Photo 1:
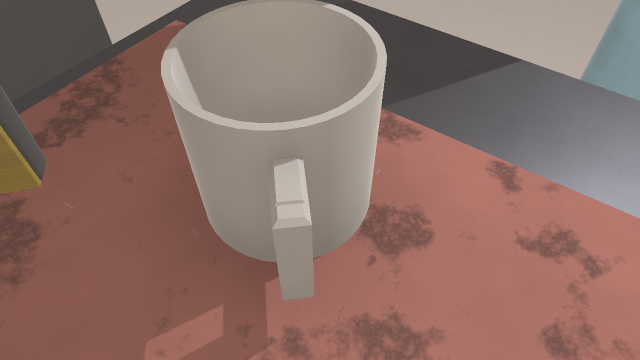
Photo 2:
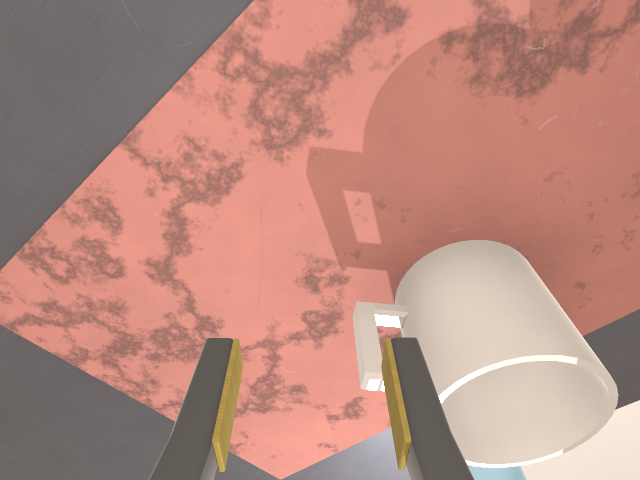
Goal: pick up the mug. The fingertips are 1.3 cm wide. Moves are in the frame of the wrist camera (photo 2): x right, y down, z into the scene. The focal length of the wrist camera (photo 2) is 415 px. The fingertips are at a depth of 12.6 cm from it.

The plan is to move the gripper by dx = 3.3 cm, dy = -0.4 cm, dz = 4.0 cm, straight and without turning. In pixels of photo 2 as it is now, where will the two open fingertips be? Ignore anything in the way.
(343, 316) and (450, 316)

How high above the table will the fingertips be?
6.9 cm

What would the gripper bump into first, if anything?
Nothing

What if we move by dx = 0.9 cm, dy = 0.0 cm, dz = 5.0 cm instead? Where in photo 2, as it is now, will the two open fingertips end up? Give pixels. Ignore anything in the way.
(284, 320) and (385, 320)

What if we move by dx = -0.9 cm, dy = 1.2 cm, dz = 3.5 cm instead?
(234, 359) and (346, 358)
